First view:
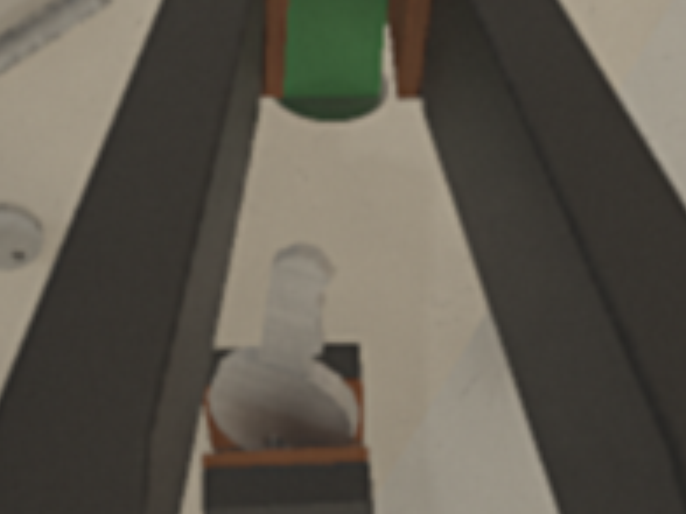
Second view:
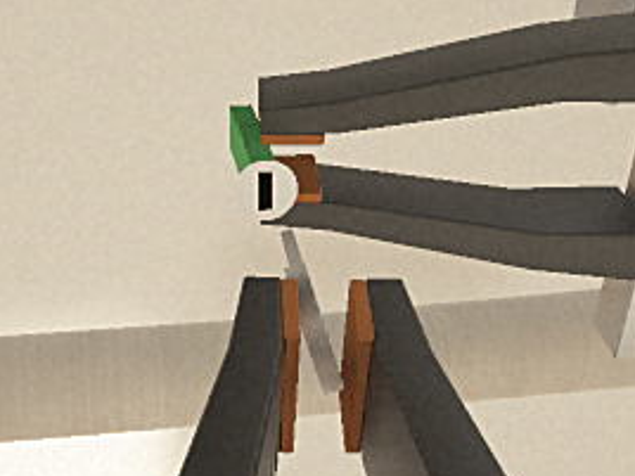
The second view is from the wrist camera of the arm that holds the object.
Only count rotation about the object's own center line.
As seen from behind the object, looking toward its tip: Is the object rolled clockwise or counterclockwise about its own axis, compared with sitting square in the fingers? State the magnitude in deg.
Counterclockwise, 19°

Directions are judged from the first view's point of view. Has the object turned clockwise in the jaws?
Yes
